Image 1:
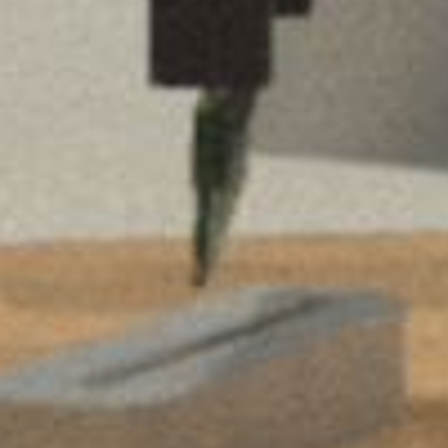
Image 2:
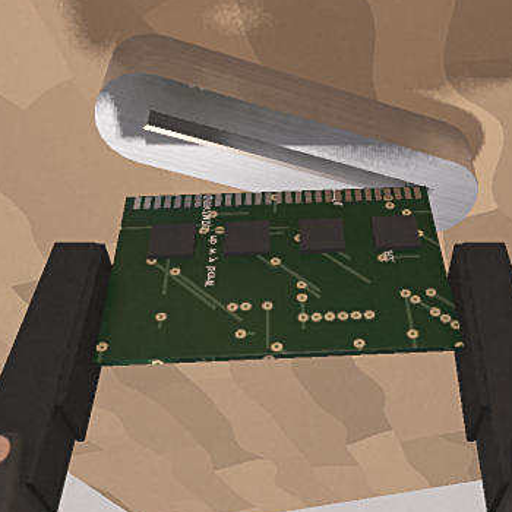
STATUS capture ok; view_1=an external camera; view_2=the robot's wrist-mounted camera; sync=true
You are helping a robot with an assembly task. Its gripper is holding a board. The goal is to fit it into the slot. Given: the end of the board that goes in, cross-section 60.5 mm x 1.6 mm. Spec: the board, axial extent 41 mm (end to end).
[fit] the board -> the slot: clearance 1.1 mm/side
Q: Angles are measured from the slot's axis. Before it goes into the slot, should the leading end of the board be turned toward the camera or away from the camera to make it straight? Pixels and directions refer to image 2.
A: toward
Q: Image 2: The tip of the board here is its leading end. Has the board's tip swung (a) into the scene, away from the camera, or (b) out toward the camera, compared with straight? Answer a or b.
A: a
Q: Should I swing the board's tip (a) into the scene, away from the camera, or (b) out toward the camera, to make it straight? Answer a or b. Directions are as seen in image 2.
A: b
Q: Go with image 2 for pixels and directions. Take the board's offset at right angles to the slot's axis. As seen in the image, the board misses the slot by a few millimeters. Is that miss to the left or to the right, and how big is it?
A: To the left, 3 mm
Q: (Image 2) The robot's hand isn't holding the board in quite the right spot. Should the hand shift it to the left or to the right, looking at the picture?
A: It should shift it to the right.
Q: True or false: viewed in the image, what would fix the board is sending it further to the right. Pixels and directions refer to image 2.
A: True
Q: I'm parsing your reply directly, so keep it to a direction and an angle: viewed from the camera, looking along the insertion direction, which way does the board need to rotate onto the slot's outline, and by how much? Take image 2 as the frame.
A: clockwise 20°
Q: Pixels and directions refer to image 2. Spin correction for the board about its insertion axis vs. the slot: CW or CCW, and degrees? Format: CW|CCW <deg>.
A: CW 20
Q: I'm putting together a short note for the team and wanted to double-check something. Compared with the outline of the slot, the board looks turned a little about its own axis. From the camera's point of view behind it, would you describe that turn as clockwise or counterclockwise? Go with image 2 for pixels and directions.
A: Counterclockwise
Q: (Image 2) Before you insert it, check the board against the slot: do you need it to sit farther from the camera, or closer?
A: Farther
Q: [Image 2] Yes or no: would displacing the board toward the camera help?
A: No
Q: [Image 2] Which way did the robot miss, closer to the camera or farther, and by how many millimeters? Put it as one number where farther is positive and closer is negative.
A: -1 mm
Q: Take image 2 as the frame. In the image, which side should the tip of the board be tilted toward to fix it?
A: Right
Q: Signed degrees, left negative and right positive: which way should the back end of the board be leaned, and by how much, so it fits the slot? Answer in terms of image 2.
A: -3°
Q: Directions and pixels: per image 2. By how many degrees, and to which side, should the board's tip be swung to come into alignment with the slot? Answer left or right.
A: 3 degrees, right
